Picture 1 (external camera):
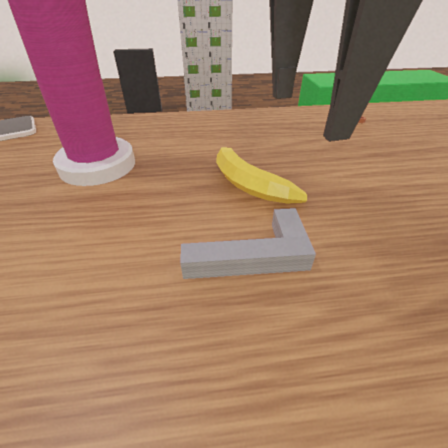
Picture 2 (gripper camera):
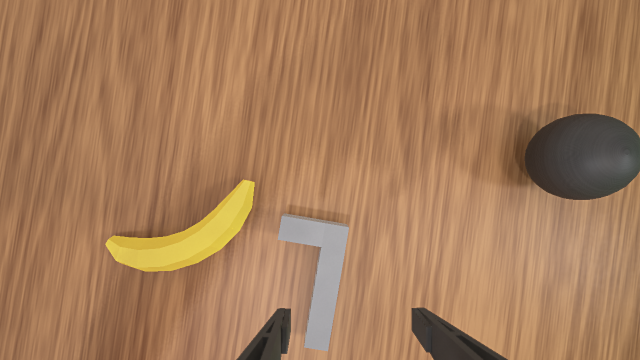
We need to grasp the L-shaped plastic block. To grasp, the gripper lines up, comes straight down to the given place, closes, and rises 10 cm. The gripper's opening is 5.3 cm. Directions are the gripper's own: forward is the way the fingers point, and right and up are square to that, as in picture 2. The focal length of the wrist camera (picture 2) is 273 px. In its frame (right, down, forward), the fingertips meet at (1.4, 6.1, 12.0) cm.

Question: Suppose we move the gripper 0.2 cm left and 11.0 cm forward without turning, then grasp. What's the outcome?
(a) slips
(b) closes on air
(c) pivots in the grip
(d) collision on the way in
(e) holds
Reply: e

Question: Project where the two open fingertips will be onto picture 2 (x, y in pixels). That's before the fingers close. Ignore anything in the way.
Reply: (299, 255) and (362, 255)

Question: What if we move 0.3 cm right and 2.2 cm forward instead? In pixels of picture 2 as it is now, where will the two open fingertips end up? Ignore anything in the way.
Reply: (300, 298) and (401, 297)

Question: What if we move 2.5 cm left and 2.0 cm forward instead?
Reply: (245, 300) and (348, 299)

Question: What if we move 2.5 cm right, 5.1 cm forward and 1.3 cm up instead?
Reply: (338, 258) and (422, 257)

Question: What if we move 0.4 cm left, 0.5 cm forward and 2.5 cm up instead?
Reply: (283, 258) and (398, 257)
